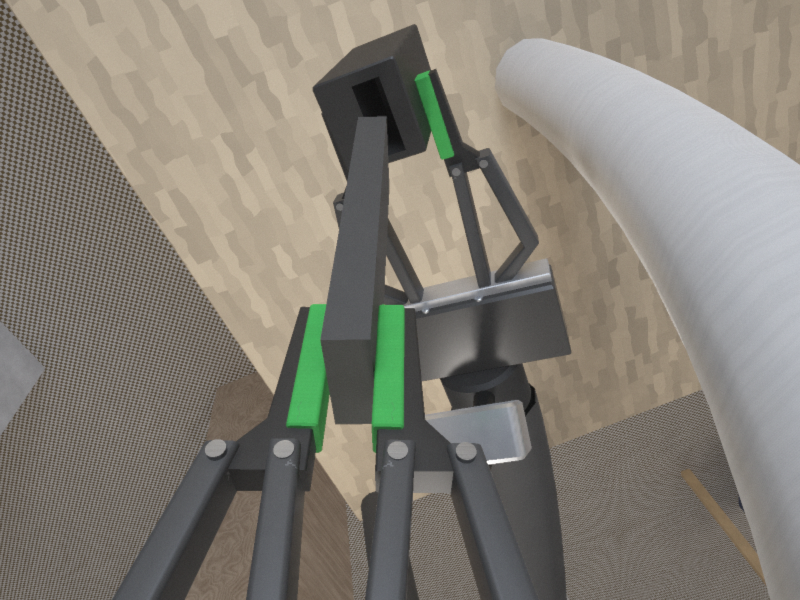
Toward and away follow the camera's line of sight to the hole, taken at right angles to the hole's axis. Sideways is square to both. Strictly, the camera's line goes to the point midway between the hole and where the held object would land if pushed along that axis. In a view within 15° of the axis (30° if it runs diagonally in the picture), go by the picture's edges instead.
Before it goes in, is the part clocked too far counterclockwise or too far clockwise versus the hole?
clockwise
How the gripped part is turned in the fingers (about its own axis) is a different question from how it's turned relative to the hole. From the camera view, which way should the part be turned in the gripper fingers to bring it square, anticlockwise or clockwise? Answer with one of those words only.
clockwise
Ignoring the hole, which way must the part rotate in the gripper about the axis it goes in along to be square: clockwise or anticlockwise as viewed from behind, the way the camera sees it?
clockwise
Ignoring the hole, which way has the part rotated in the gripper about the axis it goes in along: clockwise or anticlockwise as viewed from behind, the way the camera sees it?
anticlockwise
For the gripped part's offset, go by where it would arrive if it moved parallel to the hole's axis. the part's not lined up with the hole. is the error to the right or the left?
to the right
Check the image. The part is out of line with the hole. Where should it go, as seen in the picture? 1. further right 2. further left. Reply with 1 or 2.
2
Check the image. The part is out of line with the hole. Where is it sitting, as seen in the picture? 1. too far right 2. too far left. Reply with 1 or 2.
1
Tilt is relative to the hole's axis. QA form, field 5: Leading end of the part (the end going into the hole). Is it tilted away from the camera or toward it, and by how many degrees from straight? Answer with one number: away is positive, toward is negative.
-2°
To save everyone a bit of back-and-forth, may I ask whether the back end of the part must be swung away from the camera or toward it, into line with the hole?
Toward
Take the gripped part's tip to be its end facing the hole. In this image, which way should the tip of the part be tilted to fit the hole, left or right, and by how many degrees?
Right, 9 degrees
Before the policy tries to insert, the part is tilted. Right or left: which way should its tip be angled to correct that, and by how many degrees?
Right, 9 degrees
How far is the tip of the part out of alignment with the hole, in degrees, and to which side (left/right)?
9 degrees, left
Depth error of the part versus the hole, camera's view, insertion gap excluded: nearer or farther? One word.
farther
